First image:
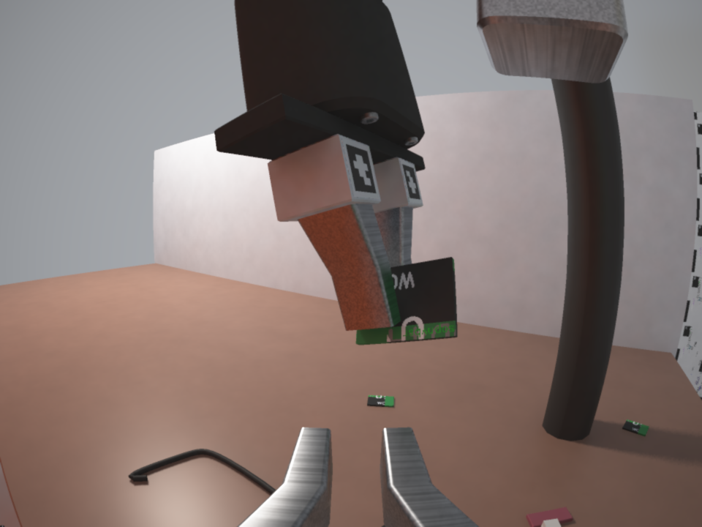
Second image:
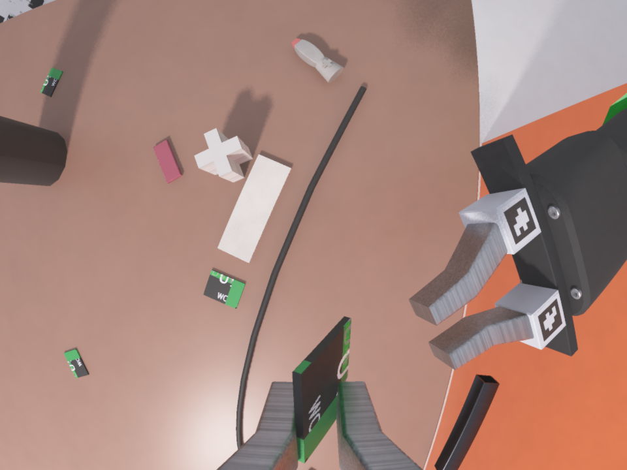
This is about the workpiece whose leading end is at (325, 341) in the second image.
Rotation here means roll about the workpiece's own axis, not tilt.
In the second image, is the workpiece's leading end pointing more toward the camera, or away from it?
Toward
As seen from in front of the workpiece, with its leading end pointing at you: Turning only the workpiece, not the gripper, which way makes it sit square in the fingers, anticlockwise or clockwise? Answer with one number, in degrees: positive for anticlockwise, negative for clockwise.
29
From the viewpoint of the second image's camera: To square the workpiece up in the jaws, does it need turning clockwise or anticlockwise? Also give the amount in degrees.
Anticlockwise, 29°
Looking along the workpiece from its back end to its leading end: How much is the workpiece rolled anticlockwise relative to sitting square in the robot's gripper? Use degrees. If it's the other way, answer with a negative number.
29
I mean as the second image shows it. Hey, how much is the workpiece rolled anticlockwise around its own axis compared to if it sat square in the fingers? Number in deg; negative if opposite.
-29
